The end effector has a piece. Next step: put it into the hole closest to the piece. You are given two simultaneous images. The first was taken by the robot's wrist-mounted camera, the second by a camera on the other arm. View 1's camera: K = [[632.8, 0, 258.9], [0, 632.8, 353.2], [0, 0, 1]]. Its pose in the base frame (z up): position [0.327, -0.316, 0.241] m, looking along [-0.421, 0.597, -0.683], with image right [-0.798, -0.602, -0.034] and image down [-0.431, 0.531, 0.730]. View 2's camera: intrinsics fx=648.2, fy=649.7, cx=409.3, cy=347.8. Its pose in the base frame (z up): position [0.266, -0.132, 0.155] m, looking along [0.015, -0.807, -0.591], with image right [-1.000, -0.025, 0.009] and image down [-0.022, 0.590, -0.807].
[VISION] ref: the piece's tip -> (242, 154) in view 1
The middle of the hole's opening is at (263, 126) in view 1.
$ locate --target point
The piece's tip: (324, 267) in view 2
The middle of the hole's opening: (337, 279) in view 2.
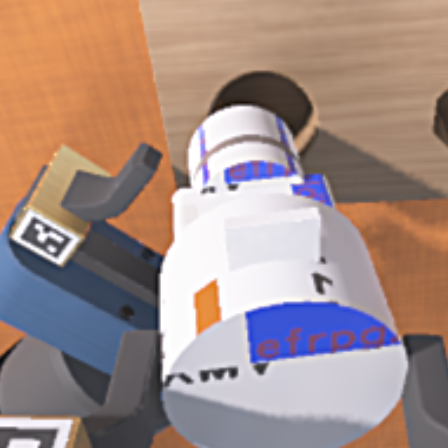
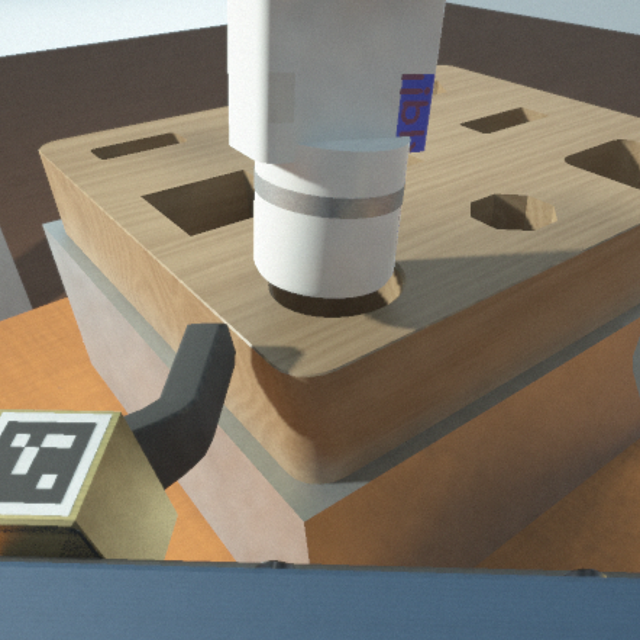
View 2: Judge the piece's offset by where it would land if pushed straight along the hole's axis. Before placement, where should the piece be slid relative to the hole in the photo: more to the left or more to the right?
It should be slid more to the right.
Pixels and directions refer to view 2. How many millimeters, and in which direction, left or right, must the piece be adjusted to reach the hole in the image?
2.5 mm, right
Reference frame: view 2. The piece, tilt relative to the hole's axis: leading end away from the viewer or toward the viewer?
Toward
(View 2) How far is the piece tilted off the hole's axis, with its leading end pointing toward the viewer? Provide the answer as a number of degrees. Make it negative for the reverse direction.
4.1
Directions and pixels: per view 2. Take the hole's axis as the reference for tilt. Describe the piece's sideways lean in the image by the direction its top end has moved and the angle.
Right, 7.5°
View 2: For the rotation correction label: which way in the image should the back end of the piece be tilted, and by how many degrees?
Left, 7.5°
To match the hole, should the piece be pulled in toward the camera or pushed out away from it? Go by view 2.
Pushed out
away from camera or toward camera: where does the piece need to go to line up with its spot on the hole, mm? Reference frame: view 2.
away from camera, 6.3 mm
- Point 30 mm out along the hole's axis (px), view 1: (259, 190)
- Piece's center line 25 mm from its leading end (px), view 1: (252, 210)
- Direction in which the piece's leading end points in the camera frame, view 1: [-0.11, -0.72, 0.68]
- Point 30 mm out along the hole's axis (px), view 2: (328, 137)
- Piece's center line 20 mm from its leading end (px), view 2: (331, 166)
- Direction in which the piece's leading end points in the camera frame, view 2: [-0.13, 0.85, 0.51]
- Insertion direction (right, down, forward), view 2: [-0.01, 0.81, 0.59]
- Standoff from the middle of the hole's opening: 6.5 mm
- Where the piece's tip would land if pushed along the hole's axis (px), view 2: (326, 296)
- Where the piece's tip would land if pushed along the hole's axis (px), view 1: (243, 142)
